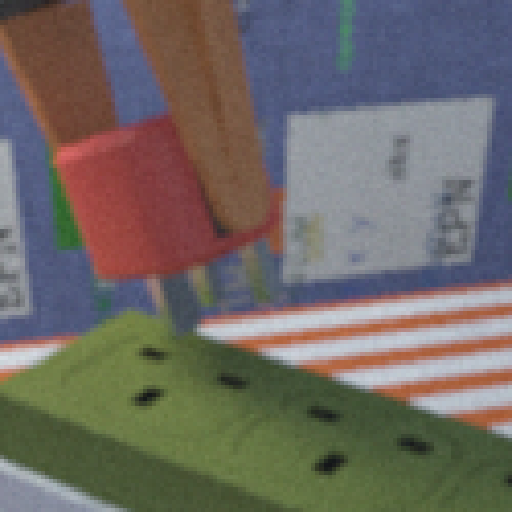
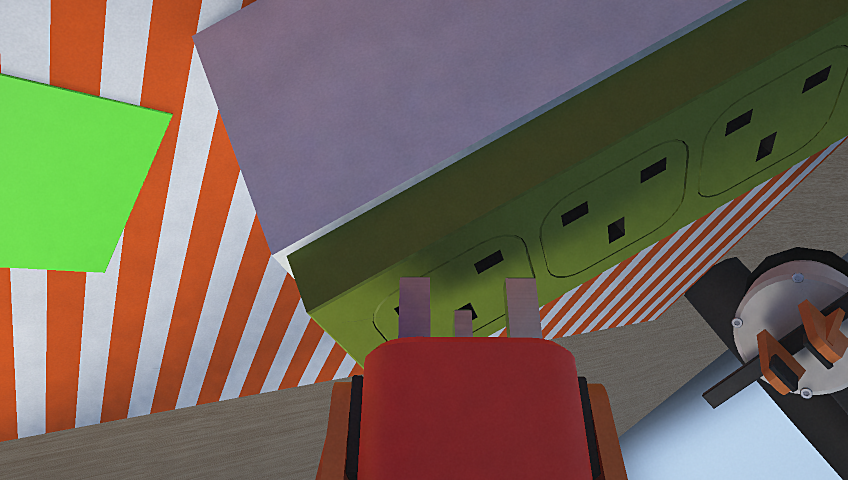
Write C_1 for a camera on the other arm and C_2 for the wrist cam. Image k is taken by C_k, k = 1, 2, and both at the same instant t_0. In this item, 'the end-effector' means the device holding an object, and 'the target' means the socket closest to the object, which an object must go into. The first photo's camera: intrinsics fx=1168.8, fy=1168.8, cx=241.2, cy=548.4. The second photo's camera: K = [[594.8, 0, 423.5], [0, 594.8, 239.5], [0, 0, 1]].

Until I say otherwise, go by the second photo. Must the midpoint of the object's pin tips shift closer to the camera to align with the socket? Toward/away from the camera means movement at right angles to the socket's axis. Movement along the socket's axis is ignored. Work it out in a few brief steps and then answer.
The second photo: leading end at [463, 301], socket at [459, 301]
The first photo: leading end at [211, 319], socket at [168, 383]
Let g be the gap along the axis, d the offset away from the second photo's camera, and s the offset to the right in the second photo
s ≈ 1.0 mm
In the second photo it looks 0.5 mm out along the axis: 0.86 g + 0.51 d = 0.5
In the first photo it looks 14.8 mm out along the axis: 0.88 g - 0.39 d - 0.27 s = 14.8
Solving: g = 10.0 mm, d = -16.0 mm
Answer: No
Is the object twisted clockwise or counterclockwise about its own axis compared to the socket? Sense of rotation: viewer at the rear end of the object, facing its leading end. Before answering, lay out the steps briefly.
Across its leading end, its midline runs from [400, 301] to [526, 301]
Matched to the socket, that would run from [404, 309] to [526, 292]
So it's rolled about 17° clockwise
Answer: Clockwise
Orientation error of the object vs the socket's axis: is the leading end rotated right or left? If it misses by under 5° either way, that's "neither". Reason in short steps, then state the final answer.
Leading end at [463, 301]
30 mm back along its center line: [469, 437]
If it were straight, that would be at [530, 417]
The difference has a component of 63.3 px left
At about 5.11 px/mm, that's 63.3 / 5.11 = 12.4 mm
Its rear end leans asin(12.4 / 30) = 24° that way, so its leading end points right
Answer: Right
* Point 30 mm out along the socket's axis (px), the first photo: [169, 256]
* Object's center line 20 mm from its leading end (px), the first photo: [182, 234]
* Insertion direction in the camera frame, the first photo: [-0.05, 0.81, 0.59]
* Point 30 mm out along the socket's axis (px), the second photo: [515, 401]
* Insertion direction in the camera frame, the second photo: [-0.39, -0.69, 0.61]
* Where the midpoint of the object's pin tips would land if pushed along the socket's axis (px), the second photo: [445, 269]
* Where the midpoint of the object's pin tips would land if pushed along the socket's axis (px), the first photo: [210, 358]
